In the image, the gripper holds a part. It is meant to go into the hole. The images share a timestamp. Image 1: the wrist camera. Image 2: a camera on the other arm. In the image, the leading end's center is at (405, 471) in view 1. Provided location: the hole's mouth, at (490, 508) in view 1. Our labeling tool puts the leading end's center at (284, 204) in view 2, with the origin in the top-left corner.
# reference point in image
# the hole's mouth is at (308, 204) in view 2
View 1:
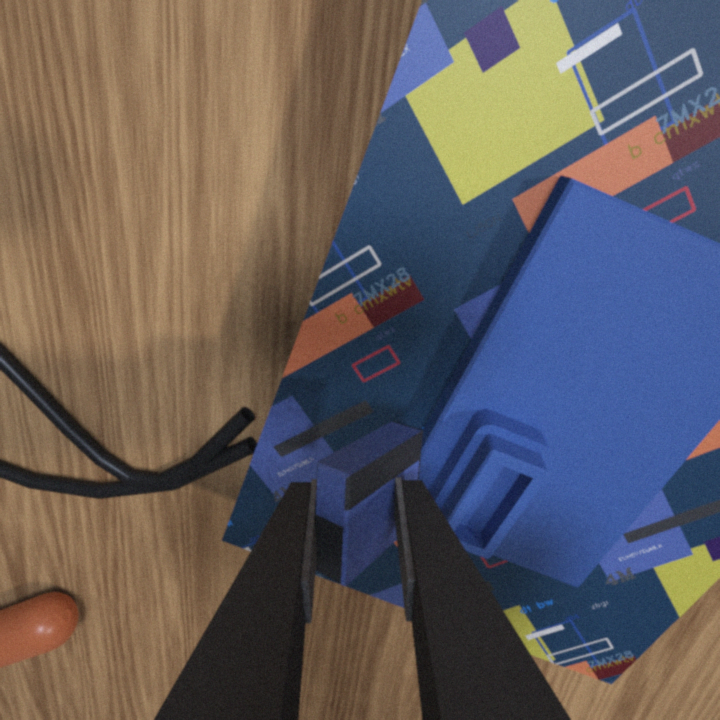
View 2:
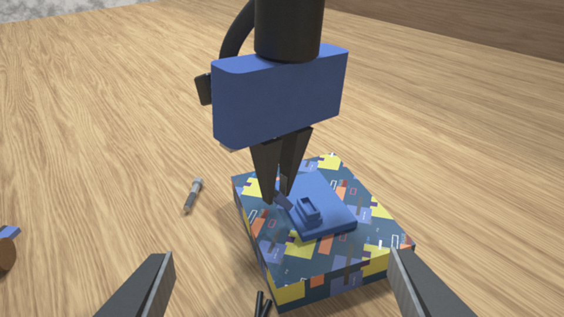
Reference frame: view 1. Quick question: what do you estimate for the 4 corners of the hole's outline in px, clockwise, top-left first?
(497, 463), (533, 478), (484, 549), (450, 536)
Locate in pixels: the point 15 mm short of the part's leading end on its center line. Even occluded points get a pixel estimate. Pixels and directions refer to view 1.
(356, 506)
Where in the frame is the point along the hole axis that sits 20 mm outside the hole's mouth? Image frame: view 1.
(509, 595)
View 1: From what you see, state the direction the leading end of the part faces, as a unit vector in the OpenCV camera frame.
[0.58, -0.18, 0.79]
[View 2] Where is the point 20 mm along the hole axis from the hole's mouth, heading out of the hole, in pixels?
(308, 185)
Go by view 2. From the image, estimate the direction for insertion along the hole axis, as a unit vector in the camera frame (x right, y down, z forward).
[0.04, 0.83, 0.55]
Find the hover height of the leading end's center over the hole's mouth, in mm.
3.7
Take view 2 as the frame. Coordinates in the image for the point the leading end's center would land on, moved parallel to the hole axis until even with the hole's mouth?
(285, 207)
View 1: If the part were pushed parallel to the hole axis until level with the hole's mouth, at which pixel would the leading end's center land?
(405, 459)
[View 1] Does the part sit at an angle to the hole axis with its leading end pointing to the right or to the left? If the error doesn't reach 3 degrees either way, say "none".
right
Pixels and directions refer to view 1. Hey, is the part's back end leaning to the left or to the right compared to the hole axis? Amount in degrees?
28 degrees left
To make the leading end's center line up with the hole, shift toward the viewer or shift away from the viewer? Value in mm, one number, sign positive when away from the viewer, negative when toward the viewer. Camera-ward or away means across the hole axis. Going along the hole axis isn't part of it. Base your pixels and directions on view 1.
+12.9
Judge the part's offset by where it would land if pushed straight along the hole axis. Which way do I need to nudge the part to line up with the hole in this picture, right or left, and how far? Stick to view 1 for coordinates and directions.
Right, 14.9 mm
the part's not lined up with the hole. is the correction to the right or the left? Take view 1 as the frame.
to the right
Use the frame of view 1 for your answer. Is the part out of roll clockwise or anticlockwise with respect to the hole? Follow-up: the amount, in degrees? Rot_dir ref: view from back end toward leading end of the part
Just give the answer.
22 degrees anticlockwise
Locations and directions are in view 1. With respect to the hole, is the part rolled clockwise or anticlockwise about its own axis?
anticlockwise
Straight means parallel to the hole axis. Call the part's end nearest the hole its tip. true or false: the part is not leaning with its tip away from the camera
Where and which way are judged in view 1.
false
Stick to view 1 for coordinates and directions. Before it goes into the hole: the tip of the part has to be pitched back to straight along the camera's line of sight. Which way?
Toward the lens
